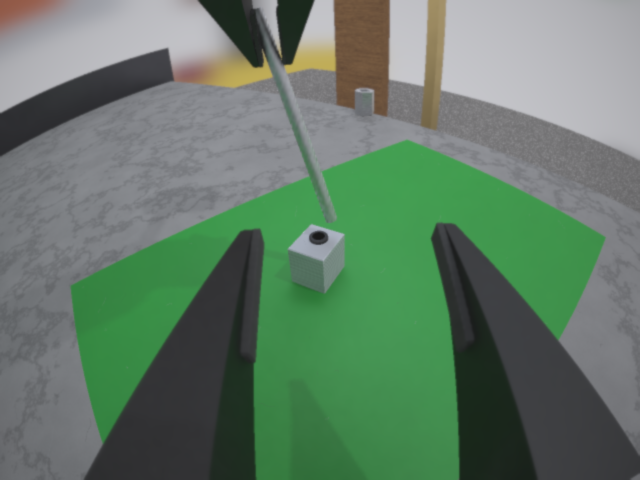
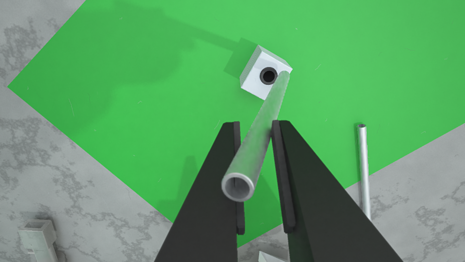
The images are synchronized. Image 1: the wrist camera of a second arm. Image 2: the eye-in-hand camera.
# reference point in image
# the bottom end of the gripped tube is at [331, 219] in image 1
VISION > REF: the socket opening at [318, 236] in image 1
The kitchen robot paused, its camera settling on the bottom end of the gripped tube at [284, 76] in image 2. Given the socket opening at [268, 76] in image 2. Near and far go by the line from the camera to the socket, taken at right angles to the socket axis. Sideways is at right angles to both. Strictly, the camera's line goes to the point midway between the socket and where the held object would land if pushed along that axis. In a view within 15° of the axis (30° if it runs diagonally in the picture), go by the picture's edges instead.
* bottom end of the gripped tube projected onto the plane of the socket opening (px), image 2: [281, 72]
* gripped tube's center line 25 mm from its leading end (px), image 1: [318, 183]
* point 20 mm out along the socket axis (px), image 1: [316, 208]
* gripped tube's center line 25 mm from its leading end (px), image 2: [280, 84]
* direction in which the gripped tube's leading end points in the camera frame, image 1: [0.30, 0.78, 0.54]
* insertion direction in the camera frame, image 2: [-0.01, -0.45, 0.89]
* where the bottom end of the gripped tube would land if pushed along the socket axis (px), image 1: [331, 232]
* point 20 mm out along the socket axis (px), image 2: [273, 85]

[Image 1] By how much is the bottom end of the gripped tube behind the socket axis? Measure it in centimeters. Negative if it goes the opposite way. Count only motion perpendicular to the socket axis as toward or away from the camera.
0.27

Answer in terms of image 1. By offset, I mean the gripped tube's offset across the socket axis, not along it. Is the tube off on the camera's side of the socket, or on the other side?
the other side

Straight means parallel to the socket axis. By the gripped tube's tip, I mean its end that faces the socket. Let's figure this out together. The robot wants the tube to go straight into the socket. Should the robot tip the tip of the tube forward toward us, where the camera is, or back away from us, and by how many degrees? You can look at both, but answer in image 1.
Back away from us, 4 degrees.

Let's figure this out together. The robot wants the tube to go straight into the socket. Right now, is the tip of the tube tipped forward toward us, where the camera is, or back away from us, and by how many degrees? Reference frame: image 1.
Forward toward us, 4 degrees.

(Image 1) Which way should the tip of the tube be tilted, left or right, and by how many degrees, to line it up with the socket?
Left, 15 degrees

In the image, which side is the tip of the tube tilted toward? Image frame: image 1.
Right
